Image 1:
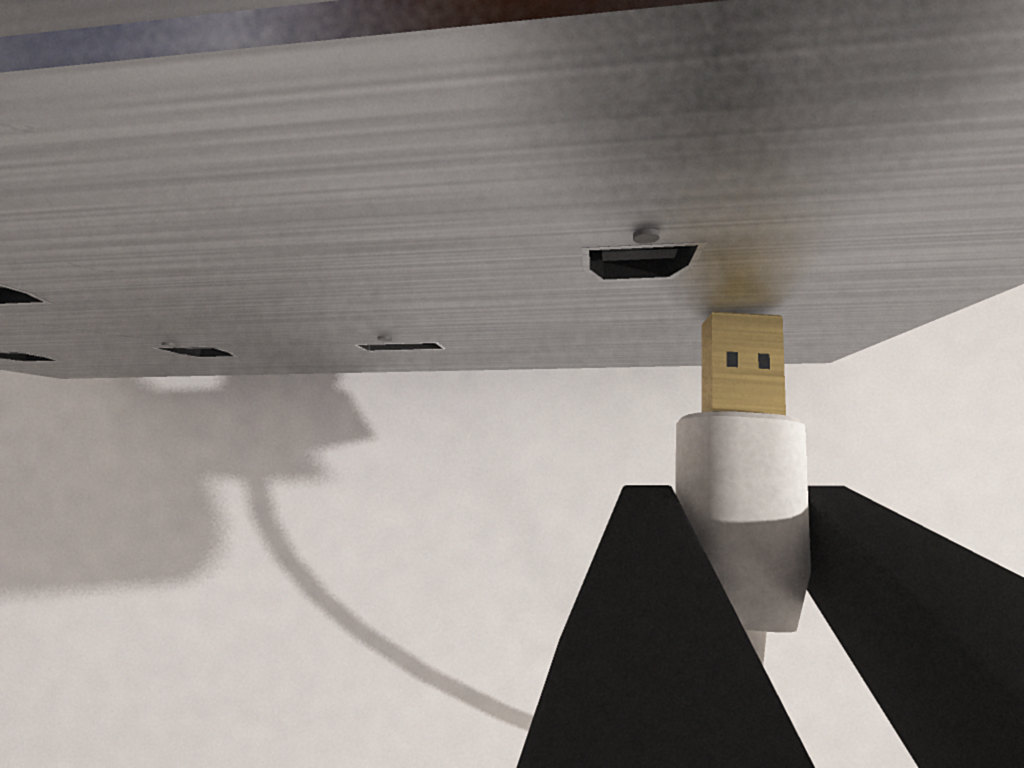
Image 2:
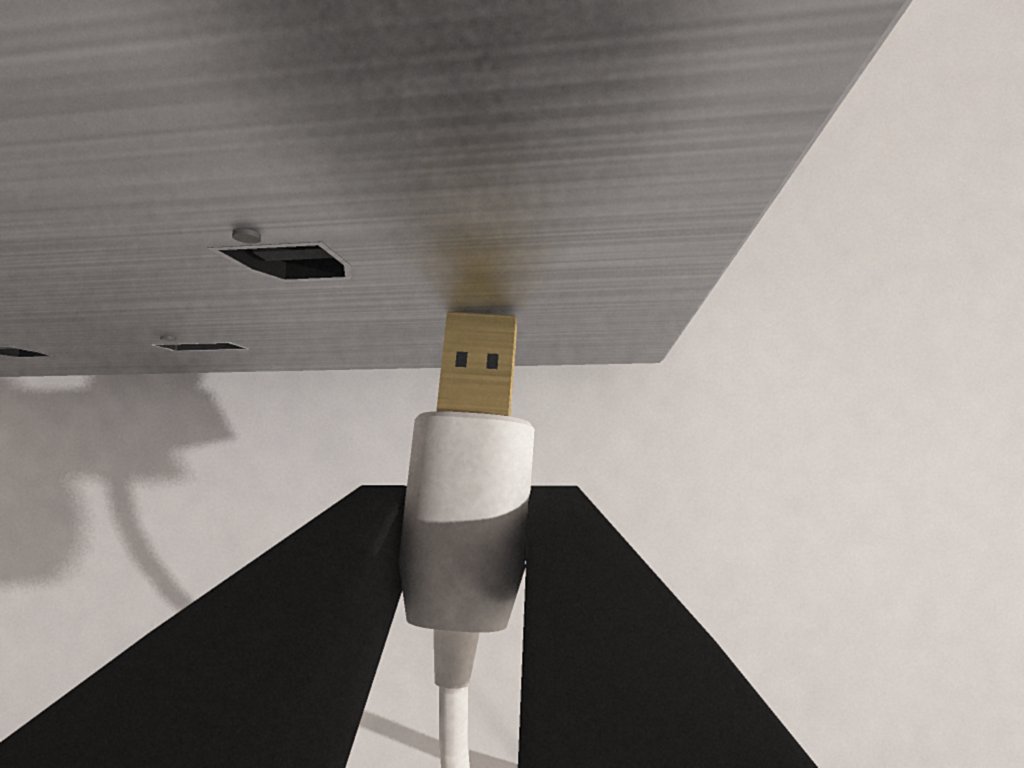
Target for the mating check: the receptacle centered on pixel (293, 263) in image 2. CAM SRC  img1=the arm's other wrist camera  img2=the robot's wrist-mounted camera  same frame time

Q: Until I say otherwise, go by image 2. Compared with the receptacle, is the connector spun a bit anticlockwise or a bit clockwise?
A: clockwise
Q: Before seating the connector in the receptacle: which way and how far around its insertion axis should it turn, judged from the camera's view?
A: counterclockwise 5°
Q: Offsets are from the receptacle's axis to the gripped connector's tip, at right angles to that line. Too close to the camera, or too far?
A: Too far.
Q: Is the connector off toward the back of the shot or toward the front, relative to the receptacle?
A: Toward the back
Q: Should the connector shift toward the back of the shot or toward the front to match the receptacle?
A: Toward the front
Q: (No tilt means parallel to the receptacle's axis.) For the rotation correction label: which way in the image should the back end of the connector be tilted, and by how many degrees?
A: Right, 5°
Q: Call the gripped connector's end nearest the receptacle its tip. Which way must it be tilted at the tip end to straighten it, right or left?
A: left
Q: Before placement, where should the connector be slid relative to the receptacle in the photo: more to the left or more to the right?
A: It should be slid more to the left.
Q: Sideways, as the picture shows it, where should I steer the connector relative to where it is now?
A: Further left
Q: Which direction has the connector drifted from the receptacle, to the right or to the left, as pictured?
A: It has drifted to the right.
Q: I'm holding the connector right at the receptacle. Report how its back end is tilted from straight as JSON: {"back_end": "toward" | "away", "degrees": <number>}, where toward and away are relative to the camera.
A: {"back_end": "toward", "degrees": 4}
